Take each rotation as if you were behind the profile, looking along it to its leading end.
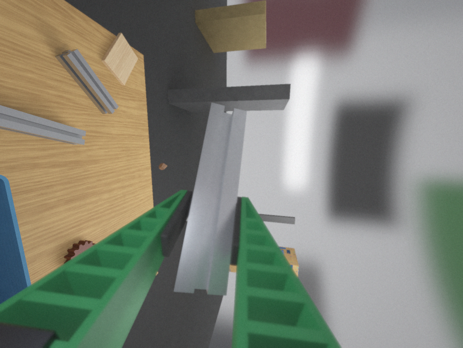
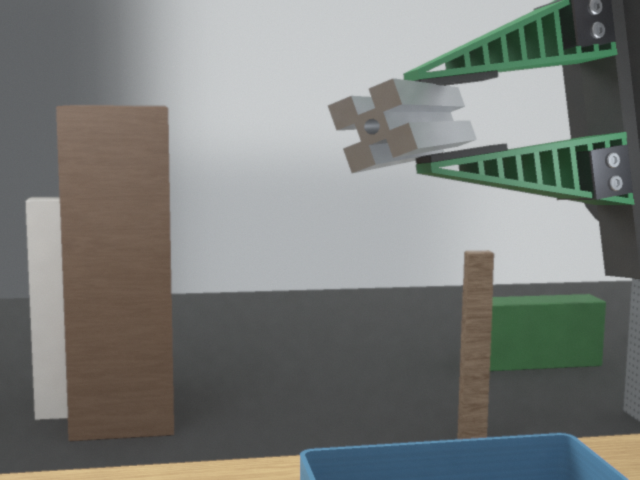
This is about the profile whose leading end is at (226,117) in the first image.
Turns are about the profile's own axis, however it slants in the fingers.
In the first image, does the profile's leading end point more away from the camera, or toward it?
Away
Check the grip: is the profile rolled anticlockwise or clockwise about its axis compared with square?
Clockwise
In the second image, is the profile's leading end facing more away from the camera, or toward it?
Toward
